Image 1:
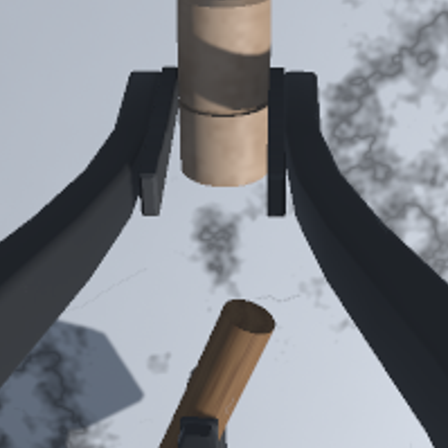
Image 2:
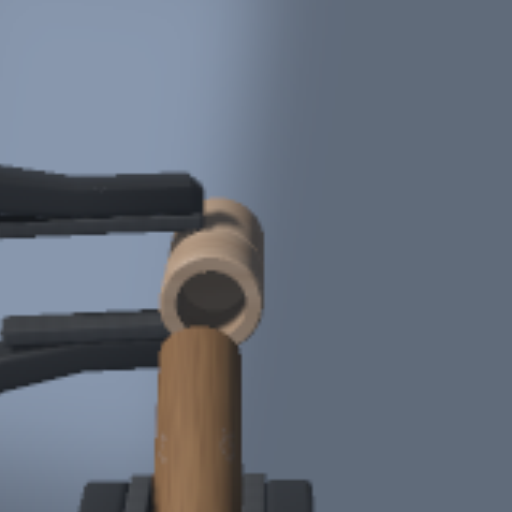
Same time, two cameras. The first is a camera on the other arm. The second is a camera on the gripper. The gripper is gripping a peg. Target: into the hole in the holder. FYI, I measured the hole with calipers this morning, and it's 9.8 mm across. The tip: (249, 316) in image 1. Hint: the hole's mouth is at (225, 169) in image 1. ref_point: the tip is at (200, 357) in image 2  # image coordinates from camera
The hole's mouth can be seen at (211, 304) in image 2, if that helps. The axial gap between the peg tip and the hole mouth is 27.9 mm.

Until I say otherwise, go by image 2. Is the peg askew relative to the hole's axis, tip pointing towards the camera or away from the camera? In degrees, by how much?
towards, 21°
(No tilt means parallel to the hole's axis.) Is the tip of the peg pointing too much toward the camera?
Yes
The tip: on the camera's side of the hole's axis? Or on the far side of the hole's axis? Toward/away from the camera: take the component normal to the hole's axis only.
camera's side
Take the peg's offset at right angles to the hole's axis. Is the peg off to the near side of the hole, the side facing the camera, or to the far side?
near
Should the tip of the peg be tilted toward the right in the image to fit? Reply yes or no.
yes
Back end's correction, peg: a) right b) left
b
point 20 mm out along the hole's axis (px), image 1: (227, 276)
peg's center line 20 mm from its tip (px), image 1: (210, 398)
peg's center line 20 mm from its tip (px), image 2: (197, 485)
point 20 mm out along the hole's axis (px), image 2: (205, 359)
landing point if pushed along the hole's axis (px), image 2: (209, 279)
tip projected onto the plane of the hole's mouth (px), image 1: (248, 170)
